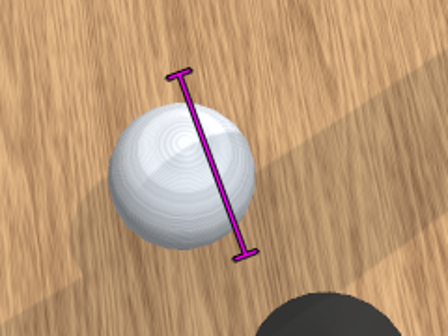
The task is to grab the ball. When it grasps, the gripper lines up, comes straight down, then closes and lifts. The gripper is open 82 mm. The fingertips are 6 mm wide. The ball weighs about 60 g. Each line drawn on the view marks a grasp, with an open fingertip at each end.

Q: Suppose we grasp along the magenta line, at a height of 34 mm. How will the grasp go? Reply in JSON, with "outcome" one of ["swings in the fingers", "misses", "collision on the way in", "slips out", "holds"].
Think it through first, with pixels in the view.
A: Open fingertips: [179, 74] and [245, 255]
Way in: clear.
The fingers overlap it by 22 mm from their tips.
Width at the pads: 52 mm
Once gripped, the pads press on it about 20° from head-on.
Weight: about 60 g
Center of mass: [181, 176], 12 mm horizontally from the middle of where it's gripped
The pads can hold that.
Answer: {"outcome": "holds"}
